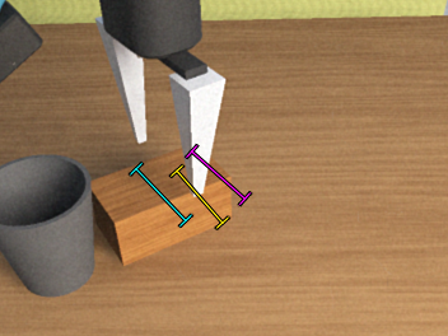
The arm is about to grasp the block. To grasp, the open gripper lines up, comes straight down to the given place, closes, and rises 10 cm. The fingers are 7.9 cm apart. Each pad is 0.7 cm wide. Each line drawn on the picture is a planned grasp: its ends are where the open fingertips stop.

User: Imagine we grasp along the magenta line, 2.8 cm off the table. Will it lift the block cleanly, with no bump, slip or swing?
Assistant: No.
